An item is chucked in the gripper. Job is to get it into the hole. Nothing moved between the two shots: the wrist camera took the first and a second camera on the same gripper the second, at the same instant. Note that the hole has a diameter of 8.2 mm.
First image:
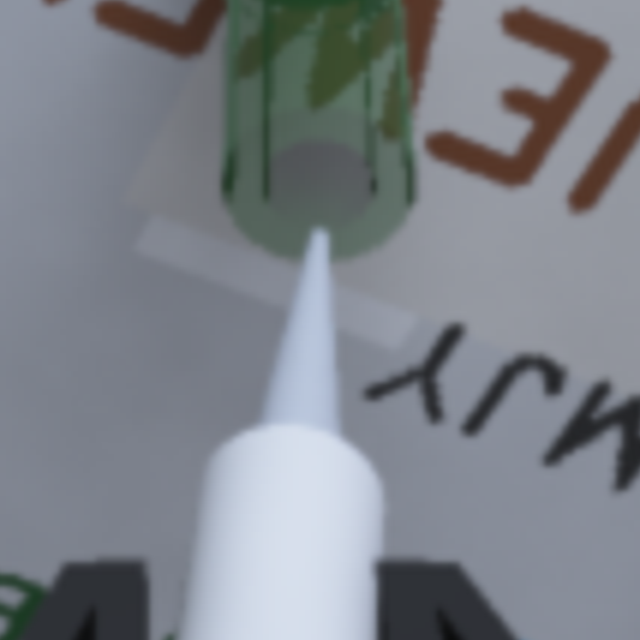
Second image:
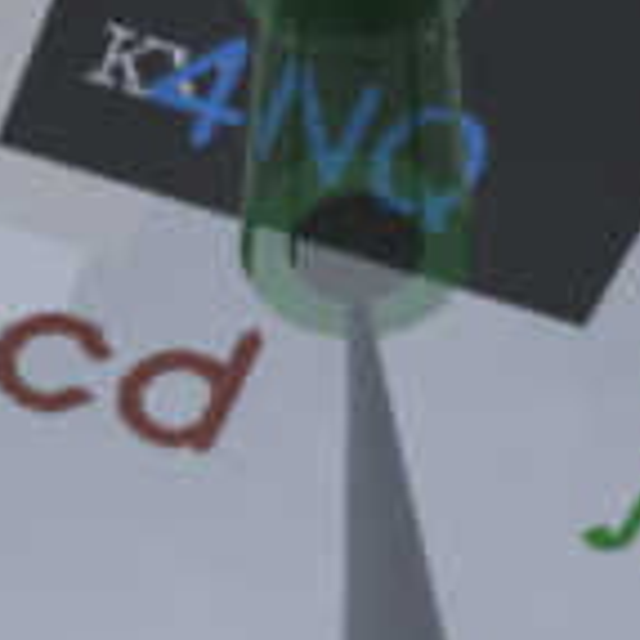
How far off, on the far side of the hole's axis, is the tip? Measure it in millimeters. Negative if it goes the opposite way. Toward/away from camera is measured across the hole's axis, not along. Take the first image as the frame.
0.2
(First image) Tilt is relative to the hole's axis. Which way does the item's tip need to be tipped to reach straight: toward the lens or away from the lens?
Toward the lens, by 6°.
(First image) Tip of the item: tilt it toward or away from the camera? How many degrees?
Toward, 6°
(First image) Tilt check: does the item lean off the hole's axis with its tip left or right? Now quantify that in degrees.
4° right
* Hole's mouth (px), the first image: (319, 186)
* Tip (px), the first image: (319, 236)
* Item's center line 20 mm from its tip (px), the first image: (302, 398)
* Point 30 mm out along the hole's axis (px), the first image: (326, 469)
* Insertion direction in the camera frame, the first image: [0.06, -0.52, 0.85]
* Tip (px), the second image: (358, 307)
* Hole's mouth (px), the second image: (356, 247)
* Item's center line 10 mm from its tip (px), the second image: (372, 445)
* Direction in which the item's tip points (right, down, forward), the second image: [-0.14, -0.53, 0.84]
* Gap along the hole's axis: 5.8 mm
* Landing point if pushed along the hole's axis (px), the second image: (358, 244)
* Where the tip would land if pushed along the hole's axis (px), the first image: (317, 188)
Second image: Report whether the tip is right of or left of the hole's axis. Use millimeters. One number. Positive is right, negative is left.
0.1
